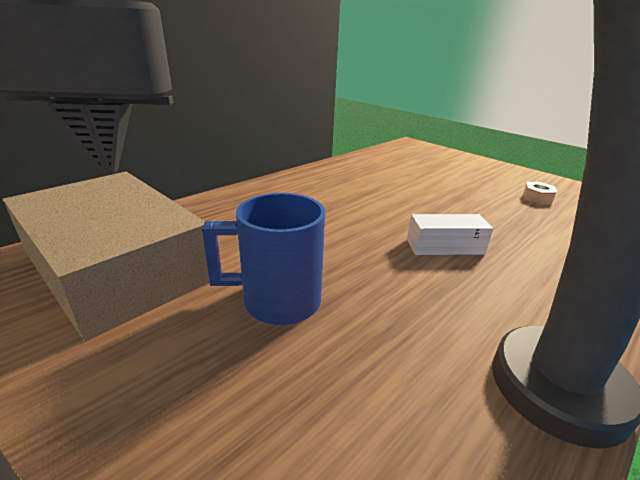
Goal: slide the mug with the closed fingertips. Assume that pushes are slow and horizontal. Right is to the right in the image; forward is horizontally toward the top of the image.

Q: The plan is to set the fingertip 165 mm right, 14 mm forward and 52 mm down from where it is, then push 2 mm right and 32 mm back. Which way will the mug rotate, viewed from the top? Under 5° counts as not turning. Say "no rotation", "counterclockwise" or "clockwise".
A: clockwise
